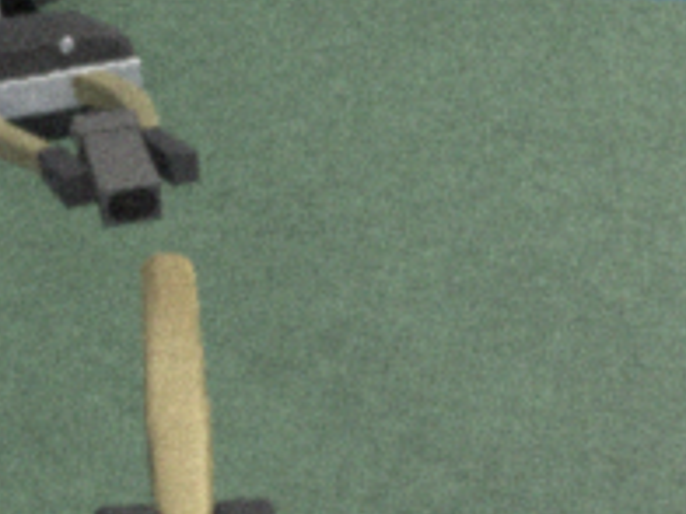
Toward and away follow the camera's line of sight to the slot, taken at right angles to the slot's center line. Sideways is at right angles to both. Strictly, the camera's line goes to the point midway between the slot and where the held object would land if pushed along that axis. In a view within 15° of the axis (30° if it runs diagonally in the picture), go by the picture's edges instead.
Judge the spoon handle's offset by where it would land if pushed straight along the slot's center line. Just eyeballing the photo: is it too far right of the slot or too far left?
It's too far right.

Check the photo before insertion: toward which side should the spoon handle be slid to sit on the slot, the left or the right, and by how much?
The left, 3 mm

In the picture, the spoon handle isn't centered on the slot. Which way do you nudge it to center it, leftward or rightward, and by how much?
Leftward, 3 mm

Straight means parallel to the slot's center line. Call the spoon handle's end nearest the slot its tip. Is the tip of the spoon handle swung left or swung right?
It's swung right.

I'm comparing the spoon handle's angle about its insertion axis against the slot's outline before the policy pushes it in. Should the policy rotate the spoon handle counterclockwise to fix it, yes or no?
Yes.
